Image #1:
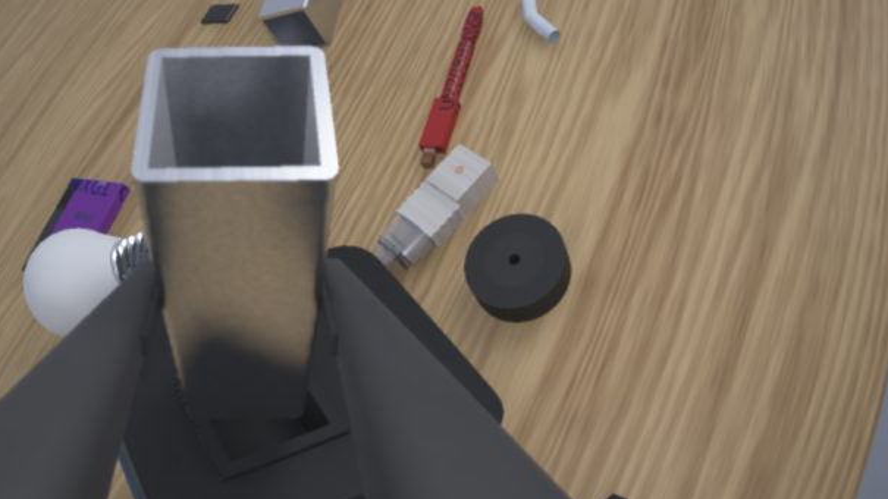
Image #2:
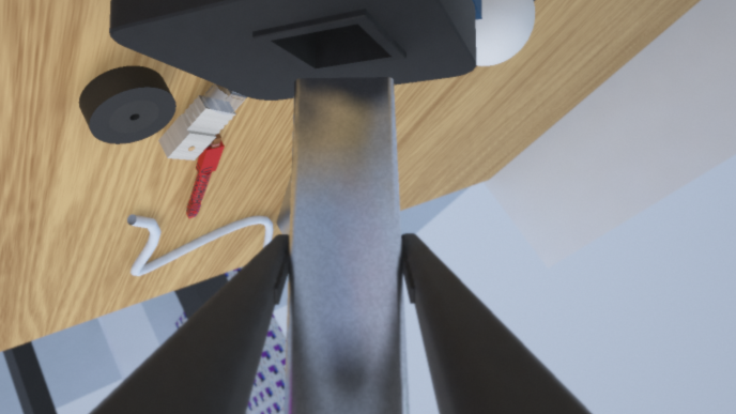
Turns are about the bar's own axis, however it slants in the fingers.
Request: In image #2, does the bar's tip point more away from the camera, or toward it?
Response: away
